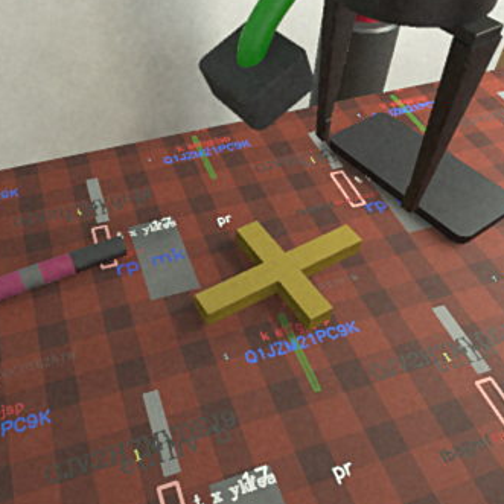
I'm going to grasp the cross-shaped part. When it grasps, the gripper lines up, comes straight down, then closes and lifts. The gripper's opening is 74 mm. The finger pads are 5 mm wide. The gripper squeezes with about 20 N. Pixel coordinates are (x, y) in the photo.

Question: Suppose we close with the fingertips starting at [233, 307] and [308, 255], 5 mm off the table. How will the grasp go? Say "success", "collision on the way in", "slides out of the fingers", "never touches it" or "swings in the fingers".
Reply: collision on the way in
